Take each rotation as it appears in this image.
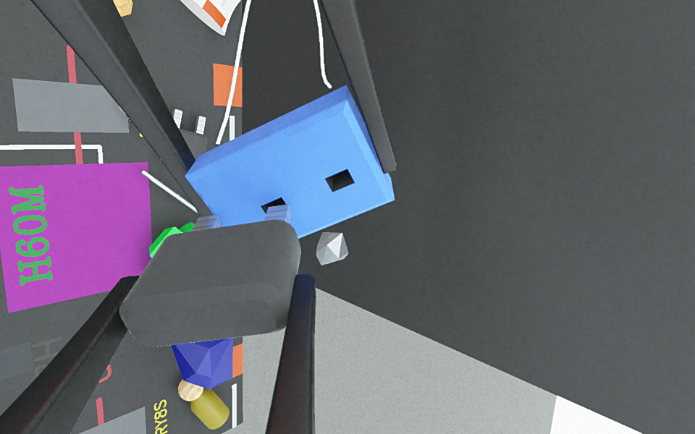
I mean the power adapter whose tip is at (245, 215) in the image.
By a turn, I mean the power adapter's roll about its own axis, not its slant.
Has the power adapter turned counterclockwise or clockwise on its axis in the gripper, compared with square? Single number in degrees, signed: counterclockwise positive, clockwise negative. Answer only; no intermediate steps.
9
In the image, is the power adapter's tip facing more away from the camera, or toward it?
away
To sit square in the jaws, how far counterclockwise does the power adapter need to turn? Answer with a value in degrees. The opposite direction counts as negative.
-9
